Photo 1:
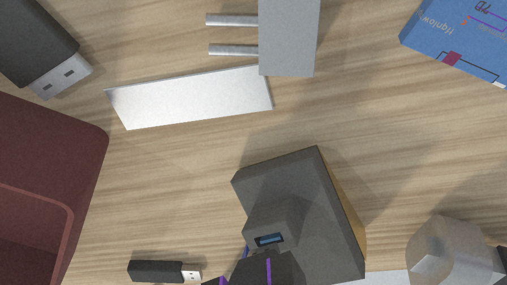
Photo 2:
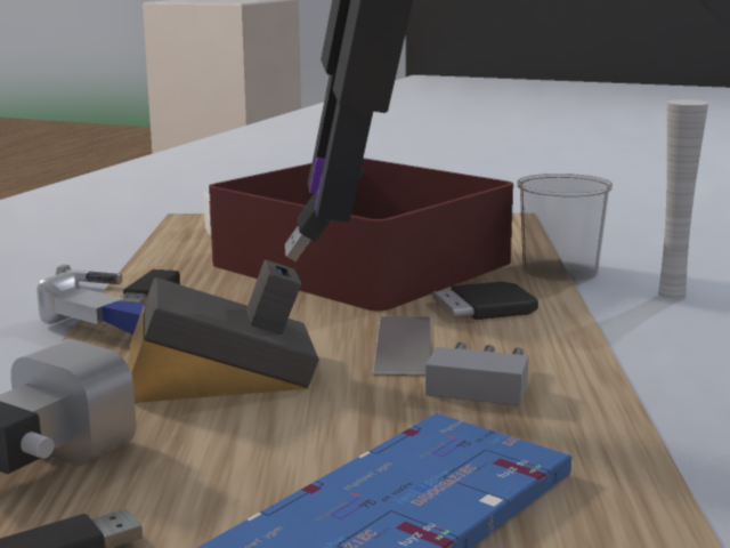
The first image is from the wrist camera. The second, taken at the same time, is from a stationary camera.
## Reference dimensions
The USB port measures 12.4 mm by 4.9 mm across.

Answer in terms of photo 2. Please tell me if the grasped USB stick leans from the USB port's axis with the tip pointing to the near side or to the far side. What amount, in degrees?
8° to the far side
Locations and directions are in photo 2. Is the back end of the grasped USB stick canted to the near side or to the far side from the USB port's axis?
near side
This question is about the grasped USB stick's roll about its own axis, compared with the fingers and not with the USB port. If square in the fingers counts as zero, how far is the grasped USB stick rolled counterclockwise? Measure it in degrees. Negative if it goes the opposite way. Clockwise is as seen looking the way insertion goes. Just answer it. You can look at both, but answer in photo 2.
-3
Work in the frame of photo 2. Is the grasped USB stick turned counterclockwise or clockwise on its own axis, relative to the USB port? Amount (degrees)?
0°
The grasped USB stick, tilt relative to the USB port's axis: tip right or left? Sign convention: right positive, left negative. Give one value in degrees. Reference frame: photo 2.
-13
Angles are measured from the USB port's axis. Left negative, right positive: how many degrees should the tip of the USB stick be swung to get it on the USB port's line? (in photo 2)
13°
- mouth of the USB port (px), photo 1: (268, 239)
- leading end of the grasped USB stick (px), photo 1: (264, 251)
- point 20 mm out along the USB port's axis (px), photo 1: (257, 270)
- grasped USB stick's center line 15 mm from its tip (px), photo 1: (259, 267)
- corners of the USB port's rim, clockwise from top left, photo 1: (253, 238), (280, 231), (284, 241), (258, 247)
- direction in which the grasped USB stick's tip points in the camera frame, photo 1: [0.17, -0.15, 0.98]
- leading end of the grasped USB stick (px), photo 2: (289, 253)
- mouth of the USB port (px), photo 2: (282, 271)
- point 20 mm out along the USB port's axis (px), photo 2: (299, 226)
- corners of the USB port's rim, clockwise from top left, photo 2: (275, 265), (286, 268), (290, 277), (278, 273)
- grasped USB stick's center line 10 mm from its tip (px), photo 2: (303, 234)
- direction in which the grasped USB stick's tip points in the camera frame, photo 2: [-0.56, 0.77, 0.30]
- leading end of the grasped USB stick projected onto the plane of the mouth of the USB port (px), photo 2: (283, 271)
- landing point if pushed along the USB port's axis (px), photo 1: (269, 239)
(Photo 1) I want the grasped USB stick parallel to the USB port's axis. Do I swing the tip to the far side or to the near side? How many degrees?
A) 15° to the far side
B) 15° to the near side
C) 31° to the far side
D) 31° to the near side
B
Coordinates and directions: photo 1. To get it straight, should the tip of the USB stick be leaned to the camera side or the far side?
Lean it 15° to the camera side.
